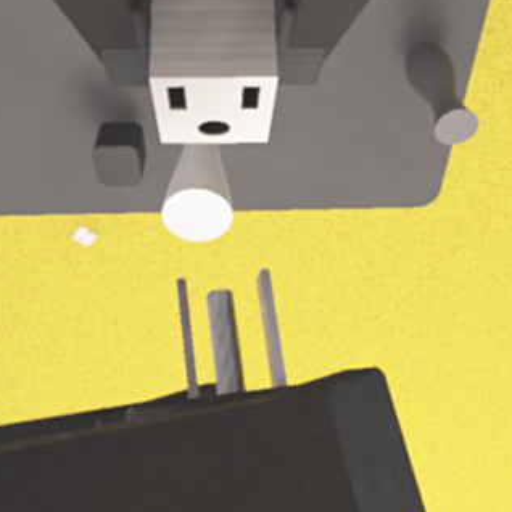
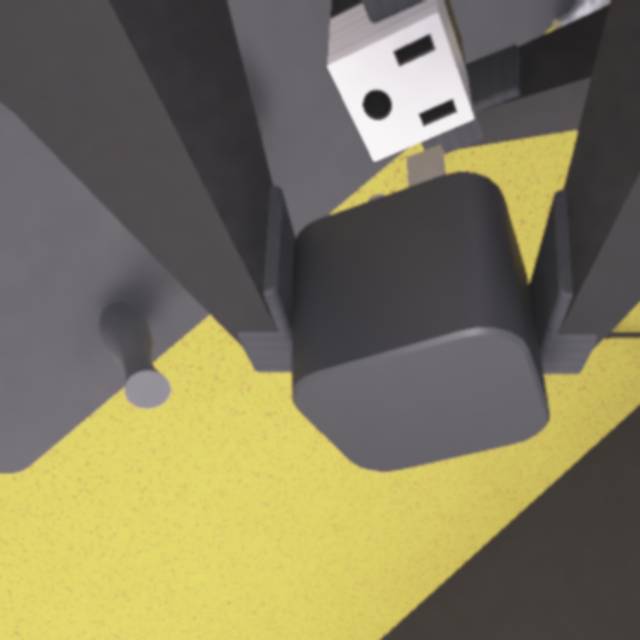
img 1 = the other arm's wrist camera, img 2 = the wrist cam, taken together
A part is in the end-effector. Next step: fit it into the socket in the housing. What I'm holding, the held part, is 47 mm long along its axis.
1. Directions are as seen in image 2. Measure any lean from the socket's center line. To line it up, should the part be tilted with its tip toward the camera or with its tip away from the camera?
Tilt it 6.5° with its tip away from the camera.
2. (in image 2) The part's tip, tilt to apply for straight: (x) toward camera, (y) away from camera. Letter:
y
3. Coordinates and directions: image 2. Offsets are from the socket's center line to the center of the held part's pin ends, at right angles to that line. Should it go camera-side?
Yes.
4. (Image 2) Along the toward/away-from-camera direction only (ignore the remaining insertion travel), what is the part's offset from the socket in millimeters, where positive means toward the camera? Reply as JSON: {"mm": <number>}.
{"mm": -0.7}
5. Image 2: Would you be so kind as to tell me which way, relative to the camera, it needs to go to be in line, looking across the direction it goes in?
Toward the camera
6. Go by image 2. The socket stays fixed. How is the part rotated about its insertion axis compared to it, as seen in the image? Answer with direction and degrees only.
clockwise 2.1 degrees
